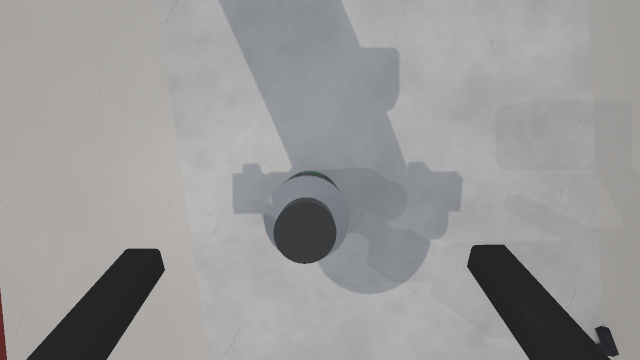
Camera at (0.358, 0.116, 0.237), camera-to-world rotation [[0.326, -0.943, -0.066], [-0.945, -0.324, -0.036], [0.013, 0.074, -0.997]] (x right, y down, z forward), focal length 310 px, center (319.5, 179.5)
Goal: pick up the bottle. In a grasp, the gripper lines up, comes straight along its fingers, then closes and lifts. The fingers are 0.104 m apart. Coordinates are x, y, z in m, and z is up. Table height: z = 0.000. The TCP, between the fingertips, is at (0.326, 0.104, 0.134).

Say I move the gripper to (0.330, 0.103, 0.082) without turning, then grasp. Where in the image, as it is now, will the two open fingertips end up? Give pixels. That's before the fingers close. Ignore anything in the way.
(219, 218) and (424, 216)

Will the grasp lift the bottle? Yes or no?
Yes

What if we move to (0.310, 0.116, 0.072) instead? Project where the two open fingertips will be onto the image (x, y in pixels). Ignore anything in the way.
(190, 241) and (381, 239)

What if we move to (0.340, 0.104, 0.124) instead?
(188, 214) and (468, 211)
